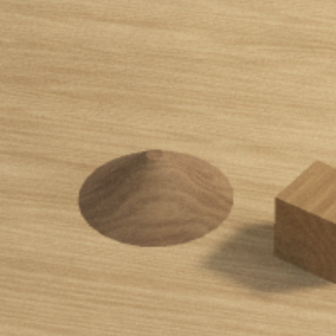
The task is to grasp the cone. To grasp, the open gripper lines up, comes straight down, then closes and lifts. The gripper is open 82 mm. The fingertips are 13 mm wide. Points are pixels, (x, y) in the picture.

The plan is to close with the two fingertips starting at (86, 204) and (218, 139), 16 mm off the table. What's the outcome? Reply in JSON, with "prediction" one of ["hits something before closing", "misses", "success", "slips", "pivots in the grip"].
{"prediction": "slips"}
